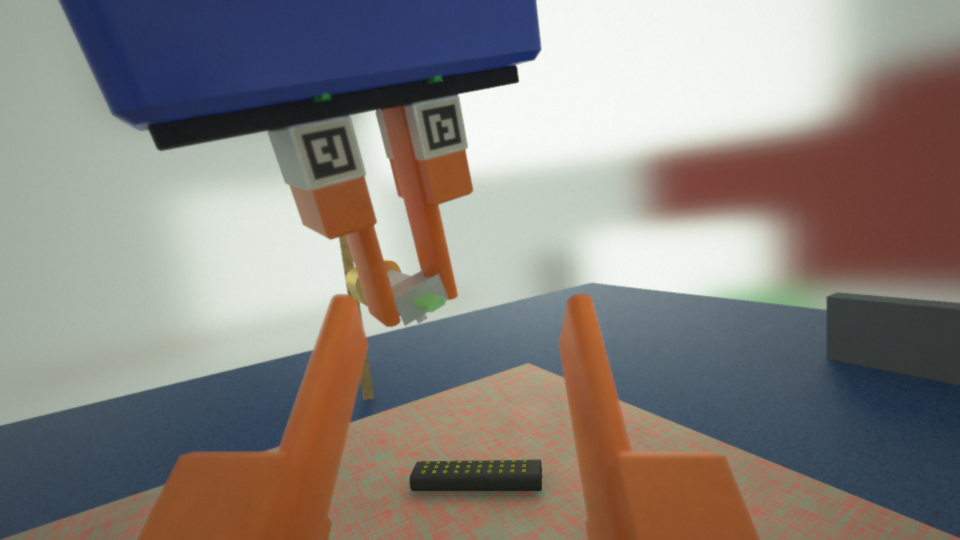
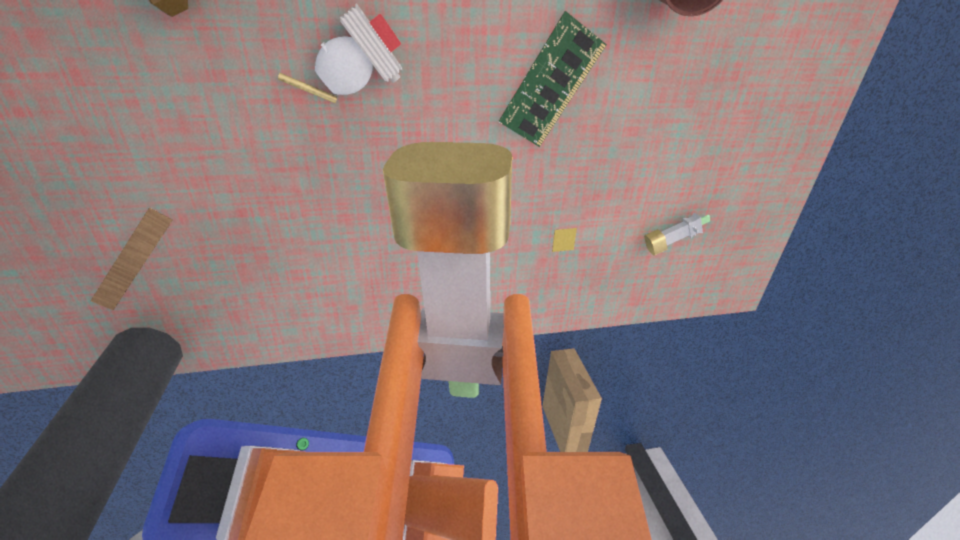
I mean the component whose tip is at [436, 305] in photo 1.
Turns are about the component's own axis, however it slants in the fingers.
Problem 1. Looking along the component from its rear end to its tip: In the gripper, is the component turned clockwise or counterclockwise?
clockwise
